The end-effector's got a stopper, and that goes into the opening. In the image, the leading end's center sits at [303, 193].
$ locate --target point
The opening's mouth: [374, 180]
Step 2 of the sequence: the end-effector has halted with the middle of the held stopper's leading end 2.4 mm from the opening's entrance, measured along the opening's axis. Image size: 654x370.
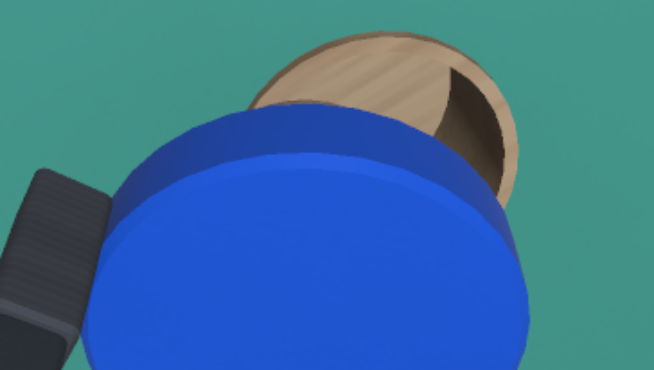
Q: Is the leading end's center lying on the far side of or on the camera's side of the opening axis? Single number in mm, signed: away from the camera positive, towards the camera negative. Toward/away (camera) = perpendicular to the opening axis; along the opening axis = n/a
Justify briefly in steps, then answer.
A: Leading end at [303, 193], opening at [374, 180]
Gap along the axis ≈ 2.4 mm
Pushed straight in, it lands at [301, 184]
Its miss has a component of 20.9 px towards the camera
Scale that way ≈ 6.82 px/mm
Offset = 20.9 / 6.82 = 3.1 mm
=> -3.1
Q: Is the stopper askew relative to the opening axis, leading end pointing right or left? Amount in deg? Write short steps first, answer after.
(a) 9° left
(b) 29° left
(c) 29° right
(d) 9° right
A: Leading end at [303, 193]
20 mm back along its center line: [304, 300]
If it were straight, that would be at [329, 285]
The difference has a component of 29.5 px left
At about 9.18 px/mm, that's 29.5 / 9.18 = 3.2 mm
Its tail end leans asin(3.2 / 20) = 9° that way, so its leading end points right
=> d
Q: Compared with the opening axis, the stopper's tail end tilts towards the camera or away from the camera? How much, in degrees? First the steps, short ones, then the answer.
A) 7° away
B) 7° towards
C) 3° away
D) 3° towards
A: Leading end at [303, 193]
20 mm back along its center line: [304, 300]
If it were straight, that would be at [329, 285]
The difference has a component of 7.1 px away from the camera
At about 7.39 px/mm, that's 7.1 / 7.39 = 1.0 mm
Its tail end leans asin(1.0 / 20) = 3° that way, so its leading end points towards the camera
=> C
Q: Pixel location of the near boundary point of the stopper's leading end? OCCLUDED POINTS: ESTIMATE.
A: [269, 104]
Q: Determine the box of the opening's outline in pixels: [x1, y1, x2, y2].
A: [243, 52, 504, 289]
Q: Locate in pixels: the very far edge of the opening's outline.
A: [406, 280]
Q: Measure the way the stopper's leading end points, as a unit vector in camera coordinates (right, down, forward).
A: [0.01, -0.69, 0.73]
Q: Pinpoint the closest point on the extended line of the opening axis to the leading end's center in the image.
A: [378, 189]
